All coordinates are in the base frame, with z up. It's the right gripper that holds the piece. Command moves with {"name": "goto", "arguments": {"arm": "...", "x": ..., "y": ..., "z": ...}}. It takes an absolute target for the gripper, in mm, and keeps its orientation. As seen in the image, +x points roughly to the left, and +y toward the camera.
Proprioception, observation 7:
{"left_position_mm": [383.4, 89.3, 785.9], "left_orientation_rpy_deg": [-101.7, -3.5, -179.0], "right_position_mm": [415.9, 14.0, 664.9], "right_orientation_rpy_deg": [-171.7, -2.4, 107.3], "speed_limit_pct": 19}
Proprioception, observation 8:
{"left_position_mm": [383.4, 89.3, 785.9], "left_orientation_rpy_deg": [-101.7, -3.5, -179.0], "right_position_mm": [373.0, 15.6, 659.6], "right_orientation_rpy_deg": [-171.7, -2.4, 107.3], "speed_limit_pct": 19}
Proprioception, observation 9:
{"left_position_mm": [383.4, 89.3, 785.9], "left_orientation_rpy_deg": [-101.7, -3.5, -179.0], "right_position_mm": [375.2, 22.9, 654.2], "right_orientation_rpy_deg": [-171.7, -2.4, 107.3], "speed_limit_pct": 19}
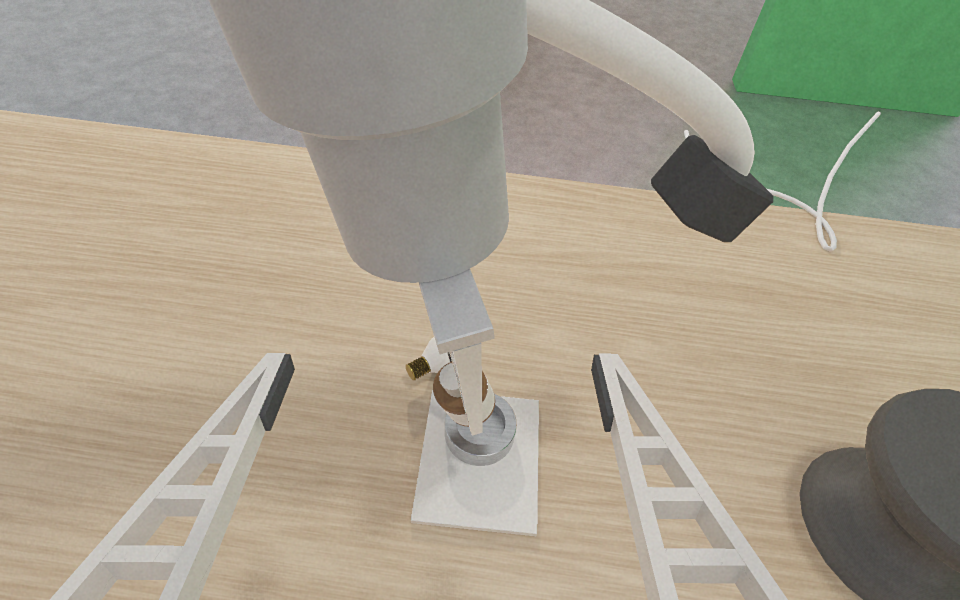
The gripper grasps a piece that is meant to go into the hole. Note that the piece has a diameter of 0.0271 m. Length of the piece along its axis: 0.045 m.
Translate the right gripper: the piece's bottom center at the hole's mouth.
{"name": "goto", "arguments": {"arm": "right", "x": 368.7, "y": 20.5, "z": 629.2}}

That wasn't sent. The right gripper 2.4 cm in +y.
{"name": "goto", "arguments": {"arm": "right", "x": 375.2, "y": 46.9, "z": 654.2}}
